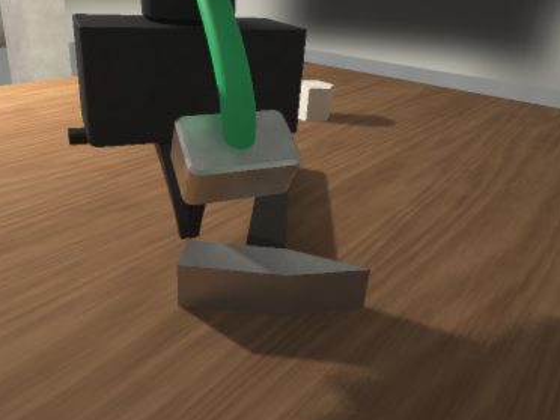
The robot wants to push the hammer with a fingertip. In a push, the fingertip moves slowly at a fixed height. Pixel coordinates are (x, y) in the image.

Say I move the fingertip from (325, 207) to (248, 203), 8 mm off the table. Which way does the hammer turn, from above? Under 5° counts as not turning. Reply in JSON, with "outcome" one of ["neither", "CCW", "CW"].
{"outcome": "CCW"}
